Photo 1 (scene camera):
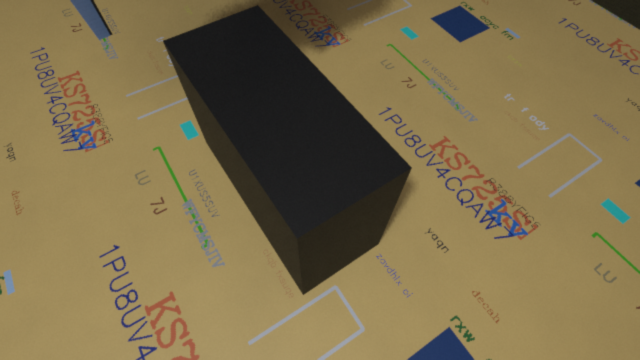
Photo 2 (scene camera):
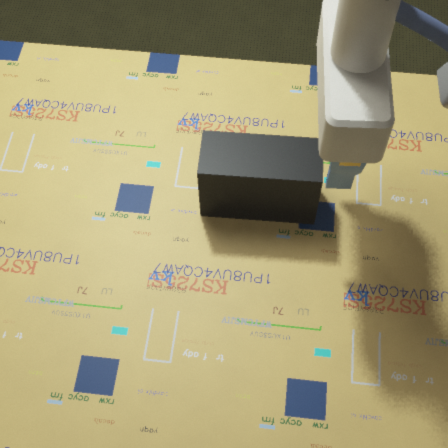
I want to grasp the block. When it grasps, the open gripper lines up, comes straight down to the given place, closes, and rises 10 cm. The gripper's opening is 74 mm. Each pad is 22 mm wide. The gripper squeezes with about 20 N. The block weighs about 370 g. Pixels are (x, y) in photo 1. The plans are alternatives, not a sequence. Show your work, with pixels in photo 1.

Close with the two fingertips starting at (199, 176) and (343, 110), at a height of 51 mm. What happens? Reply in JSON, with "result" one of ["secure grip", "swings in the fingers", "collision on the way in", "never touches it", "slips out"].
Way in: clear.
The fingers overlap it by 25 mm from their tips.
Width at the pads: 48 mm
Once gripped, the pads press on it head-on.
Weight: about 370 g
Center of mass: (280, 152), 2 mm horizontally from the middle of where it's gripped
The pads can hold that.
Answer: {"result": "secure grip"}

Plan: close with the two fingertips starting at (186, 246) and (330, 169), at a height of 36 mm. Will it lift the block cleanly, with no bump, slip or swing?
Way in: a finger hits the block at (320, 97).
Answer: No.

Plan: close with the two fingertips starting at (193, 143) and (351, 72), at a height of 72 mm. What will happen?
Way in: clear.
The fingers overlap it by 5 mm from their tips.
Width at the pads: 48 mm
Once gripped, the pads press on it head-on.
Weight: about 370 g
Center of mass: (280, 152), 0 mm horizontally from the middle of where it's gripped
The pads can hold that.
Answer: It's held firmly, and lifts cleanly.

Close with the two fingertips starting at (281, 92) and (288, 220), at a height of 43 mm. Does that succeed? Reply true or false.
Way in: a finger hits the block at (258, 182).
Answer: false

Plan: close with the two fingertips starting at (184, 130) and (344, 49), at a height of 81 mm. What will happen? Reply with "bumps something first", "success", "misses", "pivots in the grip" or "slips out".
Way in: clear.
Between the pads: nothing. They close 4 mm short of it.
Answer: misses
